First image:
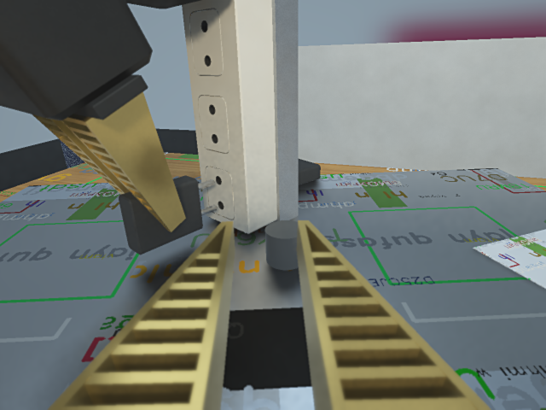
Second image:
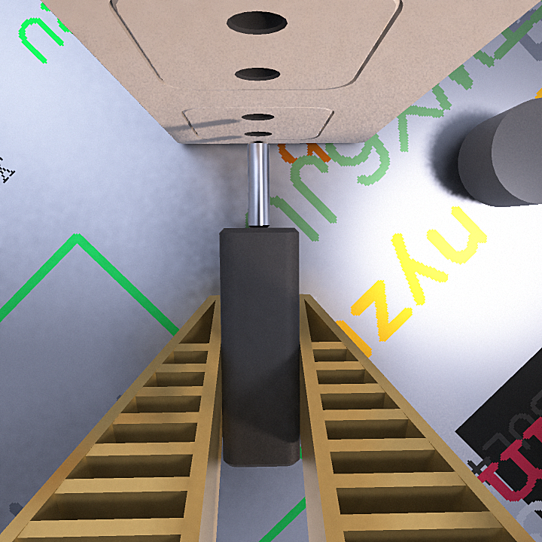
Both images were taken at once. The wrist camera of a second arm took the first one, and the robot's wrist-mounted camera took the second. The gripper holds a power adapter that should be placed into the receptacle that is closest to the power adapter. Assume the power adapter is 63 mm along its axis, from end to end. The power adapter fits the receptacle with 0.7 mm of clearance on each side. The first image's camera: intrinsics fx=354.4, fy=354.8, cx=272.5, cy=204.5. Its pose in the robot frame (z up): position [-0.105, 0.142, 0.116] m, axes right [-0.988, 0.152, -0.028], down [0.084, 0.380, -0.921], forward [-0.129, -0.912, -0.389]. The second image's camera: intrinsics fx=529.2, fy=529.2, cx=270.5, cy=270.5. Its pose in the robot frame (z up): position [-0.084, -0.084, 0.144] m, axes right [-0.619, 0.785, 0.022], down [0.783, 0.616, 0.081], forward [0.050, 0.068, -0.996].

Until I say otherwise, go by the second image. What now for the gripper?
It's lined up and straight, so guide it straight in.
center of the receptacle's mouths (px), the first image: (219, 193)
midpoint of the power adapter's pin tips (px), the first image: (214, 194)
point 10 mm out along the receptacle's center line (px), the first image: (208, 197)
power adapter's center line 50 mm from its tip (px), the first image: (149, 218)
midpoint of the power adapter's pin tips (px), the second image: (258, 149)
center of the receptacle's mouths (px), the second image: (258, 126)
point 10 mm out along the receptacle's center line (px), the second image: (258, 173)
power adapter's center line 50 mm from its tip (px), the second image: (260, 375)
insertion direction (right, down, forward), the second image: [-0.01, -1.00, -0.08]
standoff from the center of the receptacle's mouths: 5 mm
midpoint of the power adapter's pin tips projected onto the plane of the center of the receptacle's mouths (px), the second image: (258, 126)
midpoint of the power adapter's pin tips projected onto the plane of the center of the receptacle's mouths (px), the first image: (219, 192)
